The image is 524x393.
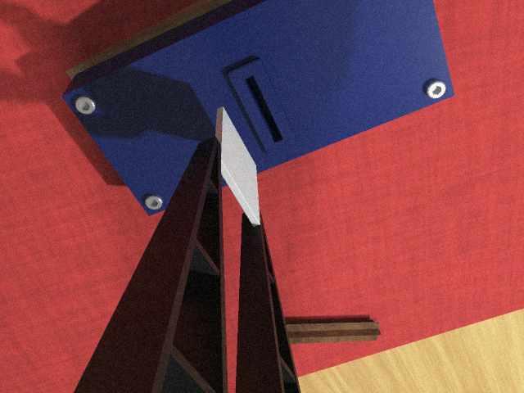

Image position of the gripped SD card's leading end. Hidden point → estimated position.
(237, 138)

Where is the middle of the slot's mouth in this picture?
(264, 110)

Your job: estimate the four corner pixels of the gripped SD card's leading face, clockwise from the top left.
(217, 108), (223, 106), (256, 165), (250, 167)

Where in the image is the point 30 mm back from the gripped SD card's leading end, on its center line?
(238, 191)

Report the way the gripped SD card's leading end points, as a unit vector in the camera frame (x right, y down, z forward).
[-0.05, -0.58, 0.82]

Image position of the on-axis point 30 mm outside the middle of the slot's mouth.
(269, 158)

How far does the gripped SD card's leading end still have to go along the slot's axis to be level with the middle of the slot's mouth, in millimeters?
7.6 mm

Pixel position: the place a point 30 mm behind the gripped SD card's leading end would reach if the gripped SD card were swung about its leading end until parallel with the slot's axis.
(238, 191)

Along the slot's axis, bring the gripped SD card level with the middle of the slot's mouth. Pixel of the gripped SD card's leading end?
(237, 127)

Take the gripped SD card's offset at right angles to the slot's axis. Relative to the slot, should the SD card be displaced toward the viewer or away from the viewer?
Toward the viewer

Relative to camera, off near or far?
Far

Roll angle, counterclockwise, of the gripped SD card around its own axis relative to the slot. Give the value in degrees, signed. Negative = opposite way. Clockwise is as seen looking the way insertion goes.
1.2
